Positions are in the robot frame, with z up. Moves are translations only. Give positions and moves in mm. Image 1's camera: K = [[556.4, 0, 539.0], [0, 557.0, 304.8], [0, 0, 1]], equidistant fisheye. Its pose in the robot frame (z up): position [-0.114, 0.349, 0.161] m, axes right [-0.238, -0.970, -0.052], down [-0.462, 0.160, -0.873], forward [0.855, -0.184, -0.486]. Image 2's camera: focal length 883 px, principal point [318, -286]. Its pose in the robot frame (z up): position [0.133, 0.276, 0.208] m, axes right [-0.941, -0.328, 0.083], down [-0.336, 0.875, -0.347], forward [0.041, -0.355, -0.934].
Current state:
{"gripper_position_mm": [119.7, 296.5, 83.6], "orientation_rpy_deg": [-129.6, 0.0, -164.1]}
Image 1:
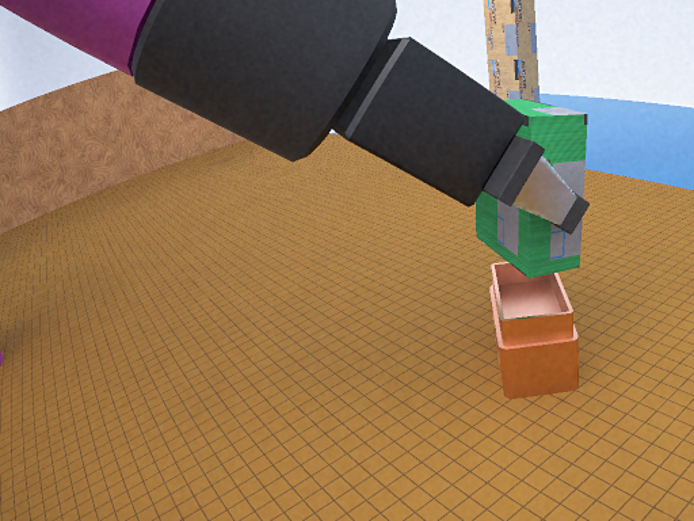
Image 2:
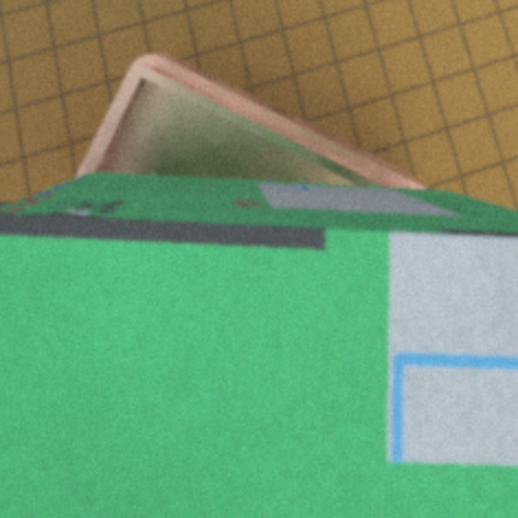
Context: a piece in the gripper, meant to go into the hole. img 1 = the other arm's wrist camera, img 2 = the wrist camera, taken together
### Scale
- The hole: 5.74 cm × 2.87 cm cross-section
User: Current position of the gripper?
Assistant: [119.7, 296.5, 83.6]
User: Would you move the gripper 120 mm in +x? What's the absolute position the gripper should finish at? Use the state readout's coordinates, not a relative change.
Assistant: [239.7, 296.5, 83.6]
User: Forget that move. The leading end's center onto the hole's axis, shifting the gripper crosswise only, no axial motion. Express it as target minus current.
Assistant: [1.9, -1.1, 0.0]
